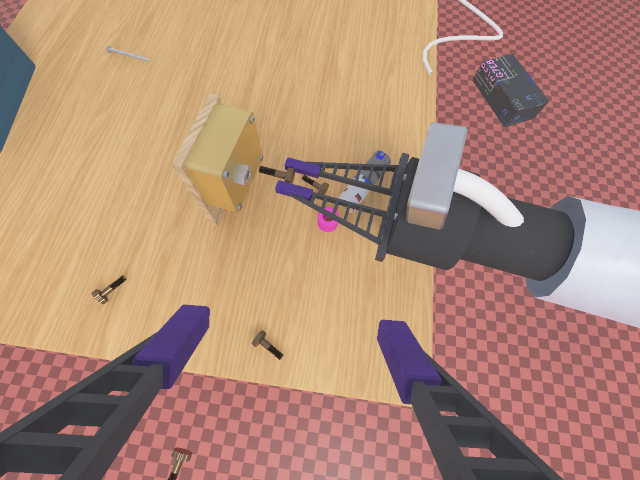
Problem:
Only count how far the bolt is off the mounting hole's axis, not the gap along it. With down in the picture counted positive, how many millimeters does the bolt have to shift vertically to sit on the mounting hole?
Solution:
8 mm
